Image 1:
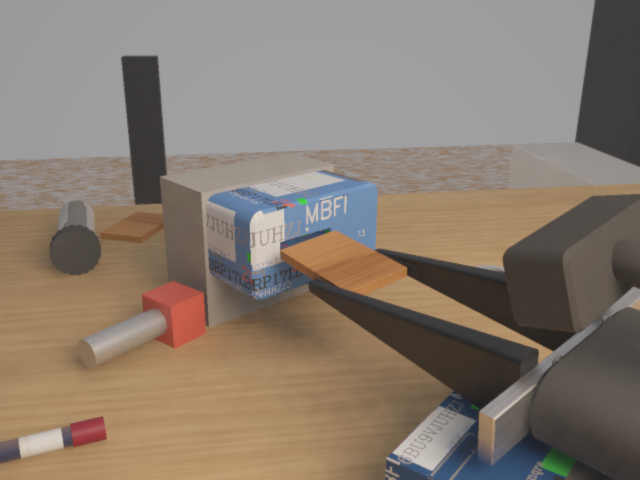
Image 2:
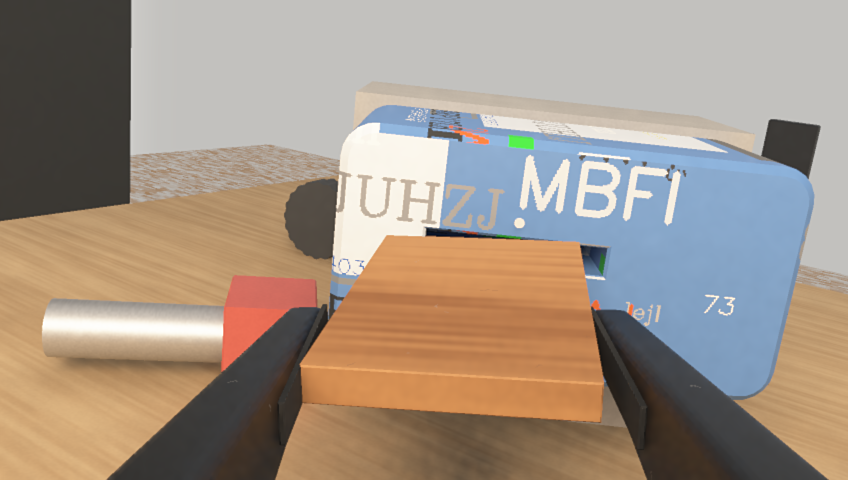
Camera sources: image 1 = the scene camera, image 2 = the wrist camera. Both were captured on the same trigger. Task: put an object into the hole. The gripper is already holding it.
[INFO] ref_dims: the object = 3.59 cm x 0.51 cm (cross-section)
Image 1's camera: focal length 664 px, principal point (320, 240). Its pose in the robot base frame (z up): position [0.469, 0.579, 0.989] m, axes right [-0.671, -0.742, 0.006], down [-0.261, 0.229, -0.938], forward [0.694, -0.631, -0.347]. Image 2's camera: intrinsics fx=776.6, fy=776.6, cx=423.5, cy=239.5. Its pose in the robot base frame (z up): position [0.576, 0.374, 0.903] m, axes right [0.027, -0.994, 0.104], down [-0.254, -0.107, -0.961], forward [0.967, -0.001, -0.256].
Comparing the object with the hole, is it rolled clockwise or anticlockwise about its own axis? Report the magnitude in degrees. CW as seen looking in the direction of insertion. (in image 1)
anticlockwise, 6 degrees
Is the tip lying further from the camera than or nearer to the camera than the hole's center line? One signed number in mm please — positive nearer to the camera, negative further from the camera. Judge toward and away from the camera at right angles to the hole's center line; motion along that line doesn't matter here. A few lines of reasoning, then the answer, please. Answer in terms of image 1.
Image 1: tip at (308, 244), hole at (306, 240)
Image 2: tip at (481, 251), hole at (515, 253)
Let g be the gap along the axis, d the offset away from image 1's camera, and s the offset downward in image 1
s ≈ 1.6 mm
In image 1 it looks 1.6 mm out along the axis: 0.71 g + 0.71 d = 1.6
In image 2 it looks -5.9 mm across the axis (right is positive): 0.58 d - 0.81 s = -5.9
Solving: g = 10.2 mm, d = -7.9 mm
Final answer: 7.9
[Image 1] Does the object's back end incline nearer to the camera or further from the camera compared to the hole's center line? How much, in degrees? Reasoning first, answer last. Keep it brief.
If it were straight, the object would be seen about 45° from end-on
It's seen about 41° from end-on
Its back end leans 45 - 41 = 4° nearer to the camera, so its tip points further from the camera
Final answer: nearer, 4 degrees
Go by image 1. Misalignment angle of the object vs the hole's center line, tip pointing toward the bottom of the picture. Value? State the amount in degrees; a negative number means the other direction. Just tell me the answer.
-5
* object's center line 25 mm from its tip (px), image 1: (337, 260)
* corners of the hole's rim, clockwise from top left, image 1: (280, 242), (331, 227), (331, 237), (280, 253)
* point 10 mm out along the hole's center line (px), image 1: (319, 245)
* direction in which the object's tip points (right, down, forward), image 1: [-0.59, -0.32, 0.74]
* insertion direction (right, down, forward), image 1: [-0.67, -0.26, 0.69]
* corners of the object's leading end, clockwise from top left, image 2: (386, 234), (579, 241), (577, 268), (387, 260)
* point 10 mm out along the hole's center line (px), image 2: (519, 267)
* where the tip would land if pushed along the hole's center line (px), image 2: (478, 237)
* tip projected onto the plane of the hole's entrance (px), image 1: (296, 239)
